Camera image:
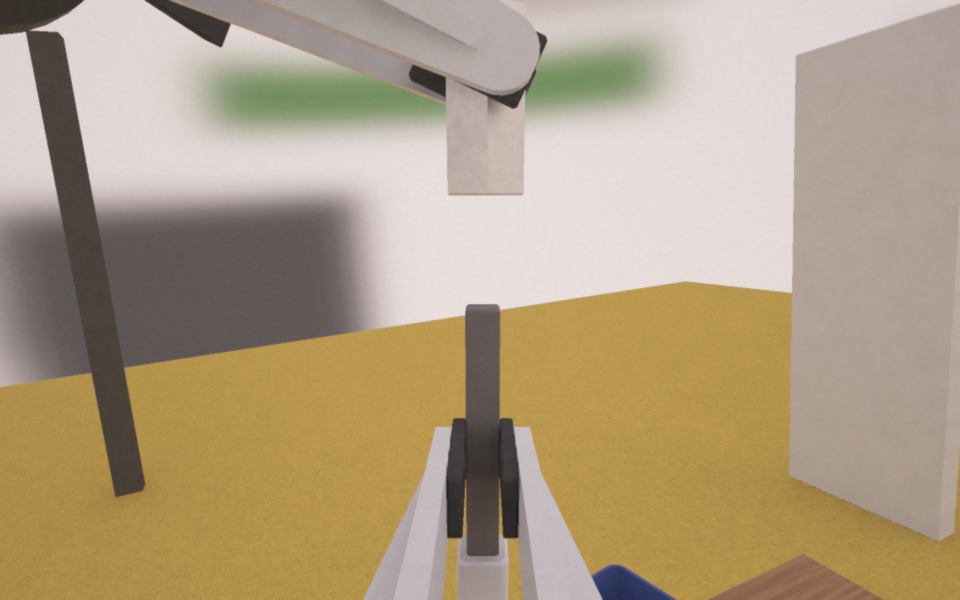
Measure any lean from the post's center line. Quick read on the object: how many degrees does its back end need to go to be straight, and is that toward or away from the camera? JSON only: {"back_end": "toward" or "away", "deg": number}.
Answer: {"back_end": "away", "deg": 2}
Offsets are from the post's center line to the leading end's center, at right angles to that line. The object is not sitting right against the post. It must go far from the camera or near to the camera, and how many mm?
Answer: Far from the camera, by 4 mm.
